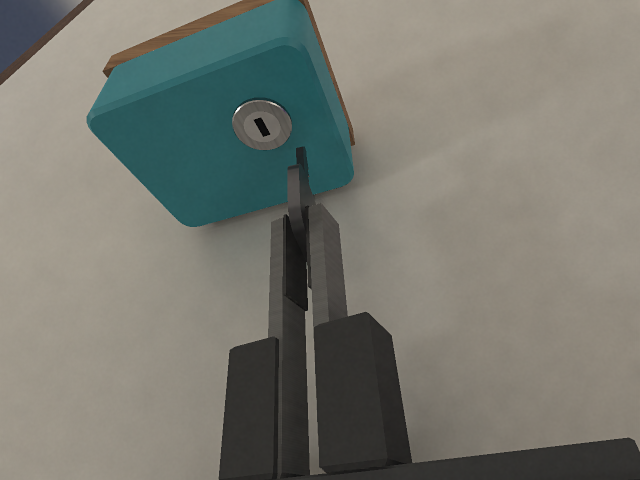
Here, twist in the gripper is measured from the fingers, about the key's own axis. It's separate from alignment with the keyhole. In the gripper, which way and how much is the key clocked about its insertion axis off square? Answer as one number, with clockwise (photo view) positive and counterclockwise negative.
14.5°
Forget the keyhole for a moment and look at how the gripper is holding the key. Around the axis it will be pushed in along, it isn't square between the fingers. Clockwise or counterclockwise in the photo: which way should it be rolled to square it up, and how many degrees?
counterclockwise, 14.5 degrees
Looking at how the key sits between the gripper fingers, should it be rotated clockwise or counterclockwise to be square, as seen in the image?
Counterclockwise
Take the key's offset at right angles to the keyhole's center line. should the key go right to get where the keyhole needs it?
no
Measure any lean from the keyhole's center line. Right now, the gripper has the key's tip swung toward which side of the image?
Left
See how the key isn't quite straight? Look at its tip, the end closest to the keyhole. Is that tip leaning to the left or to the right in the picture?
Left
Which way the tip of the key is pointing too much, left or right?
It points too much to the left.
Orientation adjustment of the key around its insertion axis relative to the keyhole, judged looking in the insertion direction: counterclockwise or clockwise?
counterclockwise
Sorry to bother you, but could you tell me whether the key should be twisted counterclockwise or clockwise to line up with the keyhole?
Counterclockwise
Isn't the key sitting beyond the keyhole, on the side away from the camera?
Yes
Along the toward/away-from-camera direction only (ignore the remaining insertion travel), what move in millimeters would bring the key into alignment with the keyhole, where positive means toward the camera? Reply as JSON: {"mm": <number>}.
{"mm": 3.3}
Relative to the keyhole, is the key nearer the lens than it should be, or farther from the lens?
Farther
